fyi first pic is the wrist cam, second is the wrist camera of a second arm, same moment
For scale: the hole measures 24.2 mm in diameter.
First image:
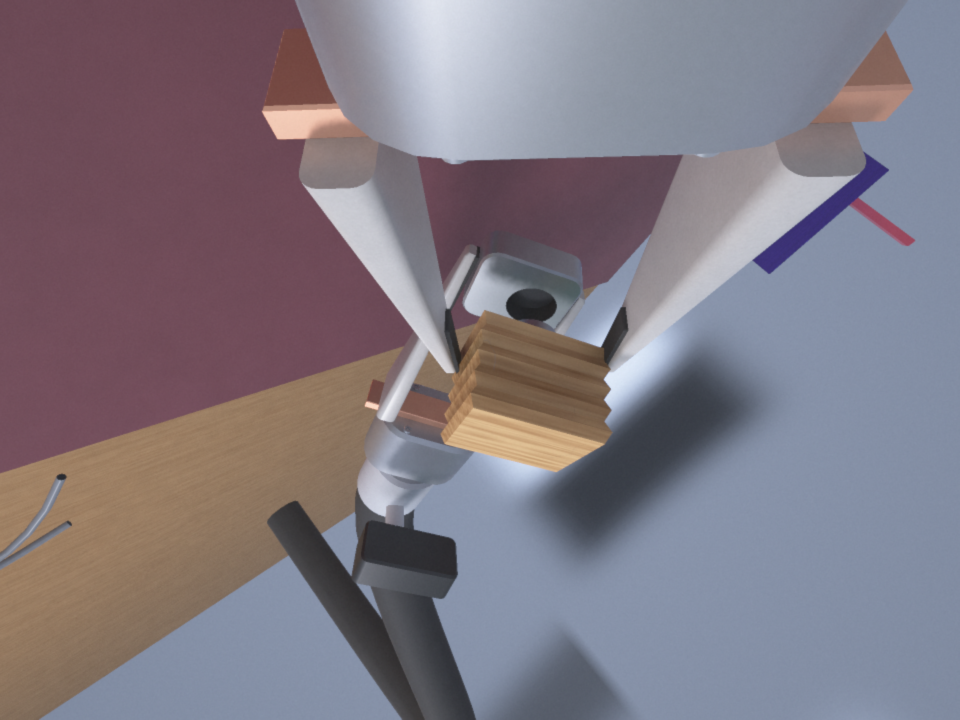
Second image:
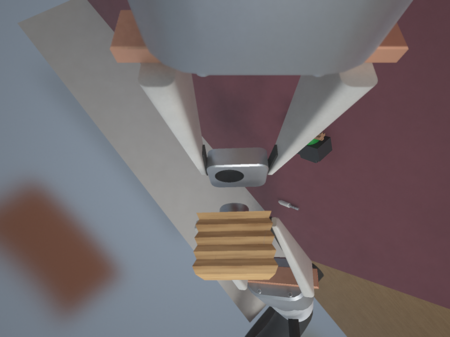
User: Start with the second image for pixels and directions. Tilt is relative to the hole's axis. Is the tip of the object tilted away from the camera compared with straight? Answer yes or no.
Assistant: yes

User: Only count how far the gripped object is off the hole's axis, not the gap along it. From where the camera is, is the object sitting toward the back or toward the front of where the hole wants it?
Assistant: back

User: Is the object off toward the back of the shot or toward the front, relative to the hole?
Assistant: Toward the back

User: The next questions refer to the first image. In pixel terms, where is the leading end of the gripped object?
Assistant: (530, 335)

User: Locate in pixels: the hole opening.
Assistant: (531, 306)

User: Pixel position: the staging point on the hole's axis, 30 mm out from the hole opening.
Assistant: (529, 357)

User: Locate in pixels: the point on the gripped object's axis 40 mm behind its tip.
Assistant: (521, 420)

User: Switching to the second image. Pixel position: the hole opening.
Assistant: (229, 176)

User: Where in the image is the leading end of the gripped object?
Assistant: (234, 208)

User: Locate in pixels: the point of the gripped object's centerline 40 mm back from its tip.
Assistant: (235, 262)

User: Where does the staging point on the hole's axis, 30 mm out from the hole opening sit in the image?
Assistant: (229, 212)

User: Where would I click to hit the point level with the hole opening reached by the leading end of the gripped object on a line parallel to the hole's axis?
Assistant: (233, 180)

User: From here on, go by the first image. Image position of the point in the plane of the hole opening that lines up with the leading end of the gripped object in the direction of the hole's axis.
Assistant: (531, 293)

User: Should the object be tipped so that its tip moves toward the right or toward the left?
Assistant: Its tip should move toward the left.

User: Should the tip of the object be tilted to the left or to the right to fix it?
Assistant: The tip should be tilted to the left.
